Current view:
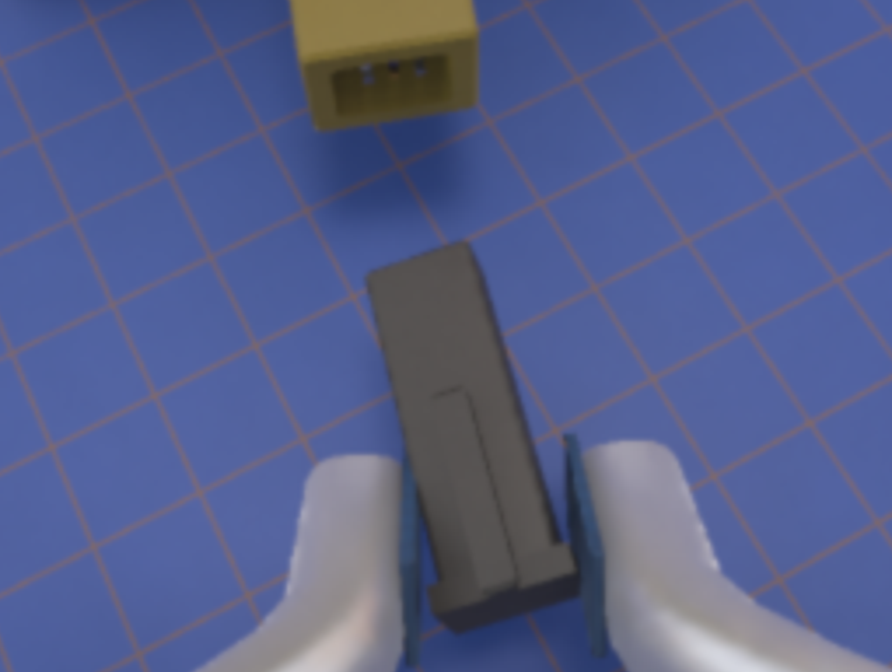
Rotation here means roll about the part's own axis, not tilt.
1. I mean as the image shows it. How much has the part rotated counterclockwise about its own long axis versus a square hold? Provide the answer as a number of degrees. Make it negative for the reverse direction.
+12
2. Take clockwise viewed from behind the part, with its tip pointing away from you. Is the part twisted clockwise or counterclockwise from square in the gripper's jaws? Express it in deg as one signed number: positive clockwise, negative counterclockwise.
-12
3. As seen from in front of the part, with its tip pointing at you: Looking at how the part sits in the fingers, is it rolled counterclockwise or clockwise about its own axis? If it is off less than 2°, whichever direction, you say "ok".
Clockwise
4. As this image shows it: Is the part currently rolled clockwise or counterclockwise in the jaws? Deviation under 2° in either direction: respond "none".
Counterclockwise
